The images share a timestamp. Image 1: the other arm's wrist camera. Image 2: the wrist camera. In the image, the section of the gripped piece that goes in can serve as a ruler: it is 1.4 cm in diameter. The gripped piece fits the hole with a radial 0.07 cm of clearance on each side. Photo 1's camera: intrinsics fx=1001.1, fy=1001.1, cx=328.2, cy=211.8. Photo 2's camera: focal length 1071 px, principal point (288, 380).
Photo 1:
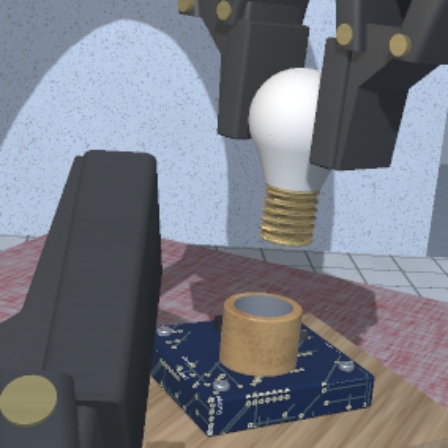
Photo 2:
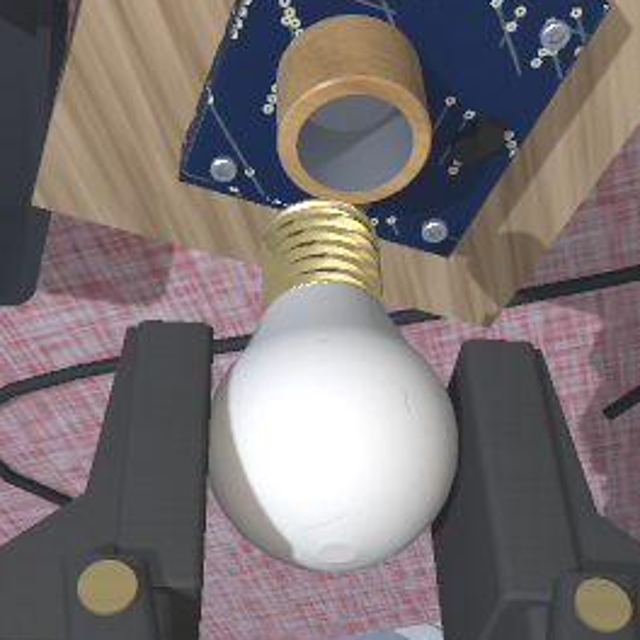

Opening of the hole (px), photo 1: (263, 305)
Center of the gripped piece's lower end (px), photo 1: (285, 239)
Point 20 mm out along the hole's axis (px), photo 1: (271, 231)
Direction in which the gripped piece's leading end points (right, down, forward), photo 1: [-0.13, 0.96, 0.23]
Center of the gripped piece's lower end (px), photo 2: (319, 240)
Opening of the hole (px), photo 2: (354, 145)
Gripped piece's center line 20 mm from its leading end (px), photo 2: (326, 369)
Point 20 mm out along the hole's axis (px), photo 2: (364, 246)
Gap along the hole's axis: 19.5 mm
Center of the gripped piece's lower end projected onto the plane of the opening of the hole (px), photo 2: (314, 142)
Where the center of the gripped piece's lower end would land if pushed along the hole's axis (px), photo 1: (278, 312)

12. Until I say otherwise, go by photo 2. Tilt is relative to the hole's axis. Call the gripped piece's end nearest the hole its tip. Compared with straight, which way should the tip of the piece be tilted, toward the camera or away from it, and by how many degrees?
Away from the camera, 2°

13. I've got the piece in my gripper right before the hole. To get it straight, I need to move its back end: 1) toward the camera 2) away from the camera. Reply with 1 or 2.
1

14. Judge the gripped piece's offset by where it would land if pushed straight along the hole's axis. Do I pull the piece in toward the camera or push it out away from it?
Push it out away from the camera, 1.0 mm.

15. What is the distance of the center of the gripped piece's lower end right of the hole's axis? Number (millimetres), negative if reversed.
-5.3

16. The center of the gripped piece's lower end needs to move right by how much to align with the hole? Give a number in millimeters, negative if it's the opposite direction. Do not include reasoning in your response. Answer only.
5.3

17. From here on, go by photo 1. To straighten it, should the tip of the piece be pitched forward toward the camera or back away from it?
The tip should be pitched back away from the camera.

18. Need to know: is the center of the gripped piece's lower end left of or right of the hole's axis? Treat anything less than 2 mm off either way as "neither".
Right

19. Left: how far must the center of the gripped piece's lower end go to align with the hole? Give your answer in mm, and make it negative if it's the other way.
3.9
